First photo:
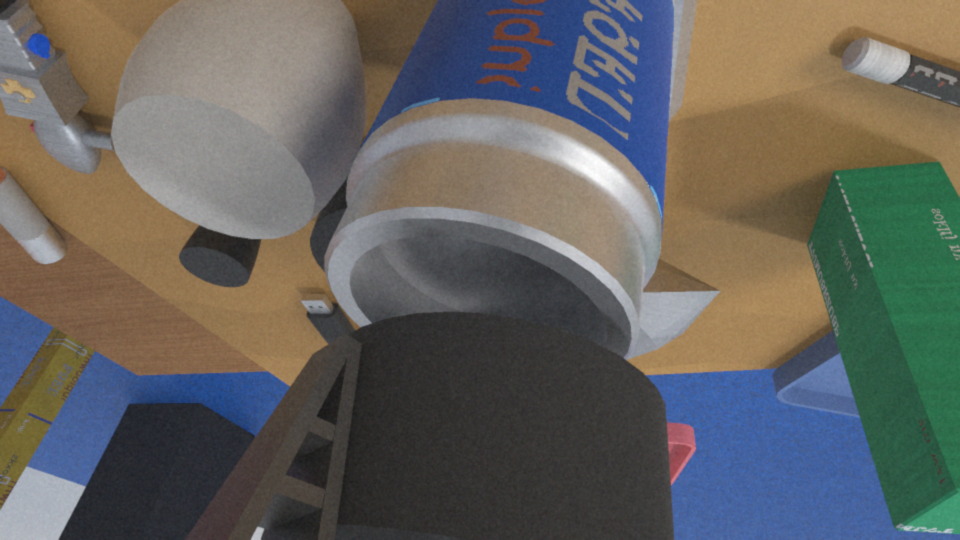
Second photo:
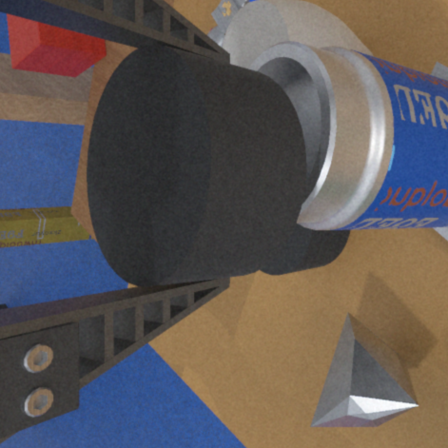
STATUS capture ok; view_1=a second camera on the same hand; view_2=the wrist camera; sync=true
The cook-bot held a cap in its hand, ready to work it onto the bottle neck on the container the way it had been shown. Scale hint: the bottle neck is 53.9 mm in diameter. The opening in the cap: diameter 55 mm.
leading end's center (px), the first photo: [491, 407]
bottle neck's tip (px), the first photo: [474, 320]
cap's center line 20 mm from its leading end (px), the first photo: [472, 527]
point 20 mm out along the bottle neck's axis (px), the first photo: [442, 434]
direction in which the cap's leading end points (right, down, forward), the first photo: [0.15, -0.77, 0.62]
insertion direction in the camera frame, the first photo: [0.23, -0.80, 0.55]
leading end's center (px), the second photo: [235, 172]
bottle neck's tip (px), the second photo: [273, 132]
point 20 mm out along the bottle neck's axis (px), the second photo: [210, 123]
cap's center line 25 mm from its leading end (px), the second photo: [151, 166]
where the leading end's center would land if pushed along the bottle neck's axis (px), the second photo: [264, 174]
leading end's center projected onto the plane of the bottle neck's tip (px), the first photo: [502, 358]

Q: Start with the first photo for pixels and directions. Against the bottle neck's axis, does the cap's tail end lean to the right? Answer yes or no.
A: yes

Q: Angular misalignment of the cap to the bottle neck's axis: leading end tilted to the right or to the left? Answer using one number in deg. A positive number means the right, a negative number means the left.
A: -4.0

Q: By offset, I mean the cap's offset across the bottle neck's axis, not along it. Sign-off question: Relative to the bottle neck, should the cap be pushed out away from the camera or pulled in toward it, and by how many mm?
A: In toward the camera, 11.5 mm

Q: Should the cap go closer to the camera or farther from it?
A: Closer

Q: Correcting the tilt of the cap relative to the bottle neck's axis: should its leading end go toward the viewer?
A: yes

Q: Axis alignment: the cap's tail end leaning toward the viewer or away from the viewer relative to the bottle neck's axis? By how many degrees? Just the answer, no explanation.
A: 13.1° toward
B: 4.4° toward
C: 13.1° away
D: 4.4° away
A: B

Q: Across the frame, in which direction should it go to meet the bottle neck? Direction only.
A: left

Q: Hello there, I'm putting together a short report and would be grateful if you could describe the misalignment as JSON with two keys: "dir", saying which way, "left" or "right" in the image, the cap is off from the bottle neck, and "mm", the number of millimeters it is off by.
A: {"dir": "right", "mm": 6.5}

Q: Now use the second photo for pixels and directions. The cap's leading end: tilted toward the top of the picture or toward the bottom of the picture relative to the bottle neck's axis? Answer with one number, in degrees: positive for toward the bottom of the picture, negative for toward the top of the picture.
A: +0.6
